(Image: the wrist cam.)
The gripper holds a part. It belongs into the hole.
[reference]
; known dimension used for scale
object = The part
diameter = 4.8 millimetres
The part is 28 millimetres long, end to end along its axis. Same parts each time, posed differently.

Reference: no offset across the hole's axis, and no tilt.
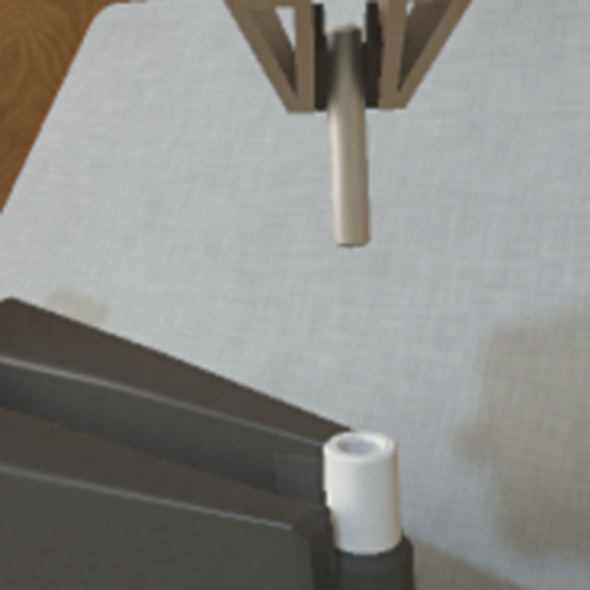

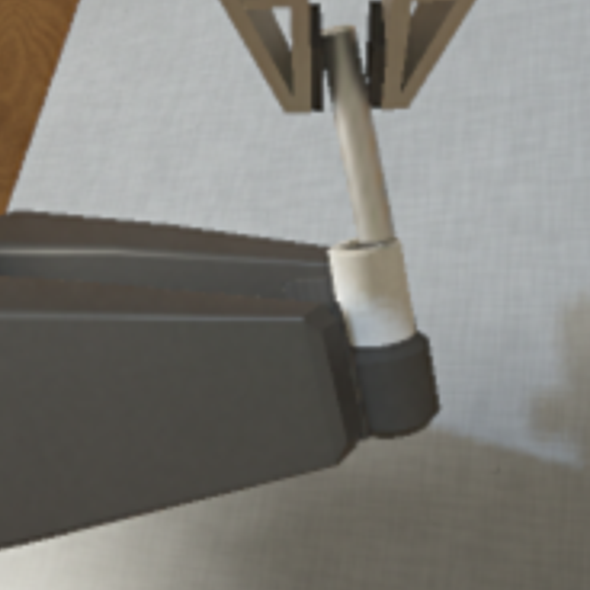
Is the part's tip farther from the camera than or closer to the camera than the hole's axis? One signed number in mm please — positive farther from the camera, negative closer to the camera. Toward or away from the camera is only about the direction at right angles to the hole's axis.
-1.1
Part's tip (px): x=377, y=241
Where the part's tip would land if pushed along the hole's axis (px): x=378, y=243

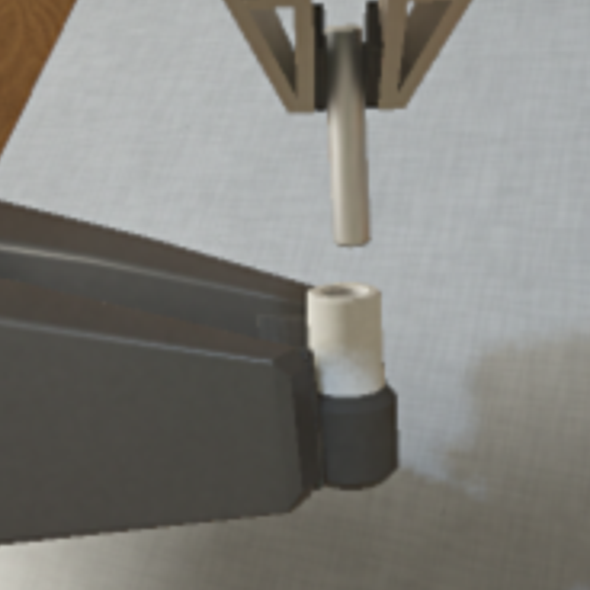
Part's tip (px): x=352, y=244
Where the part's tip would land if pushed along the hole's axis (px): x=354, y=290

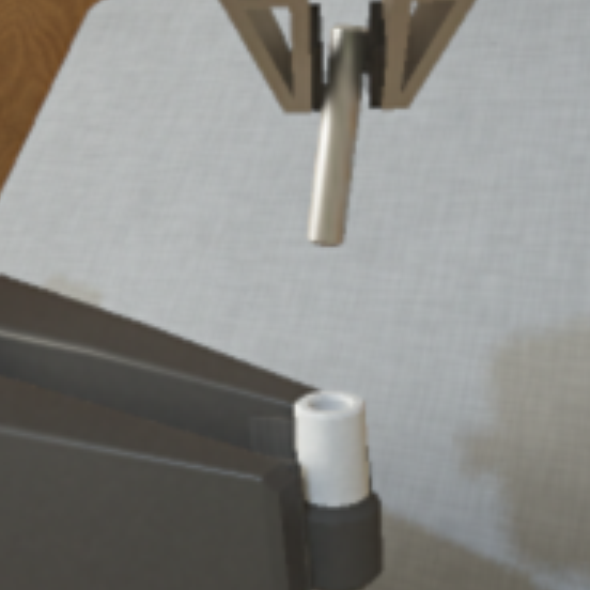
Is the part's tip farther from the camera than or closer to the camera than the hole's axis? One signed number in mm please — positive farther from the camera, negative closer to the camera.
-5.5
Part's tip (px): x=325, y=243
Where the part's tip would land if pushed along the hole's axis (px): x=332, y=418

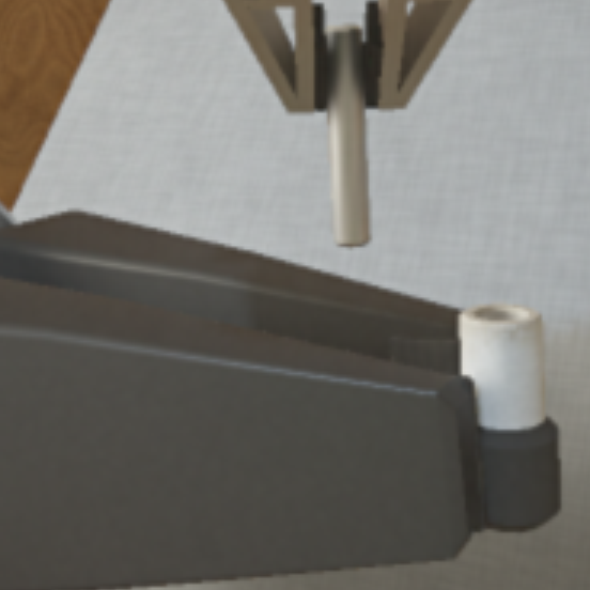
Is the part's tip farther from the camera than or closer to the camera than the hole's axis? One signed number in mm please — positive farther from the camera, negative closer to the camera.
8.2
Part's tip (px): x=352, y=244
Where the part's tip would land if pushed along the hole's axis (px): x=354, y=296
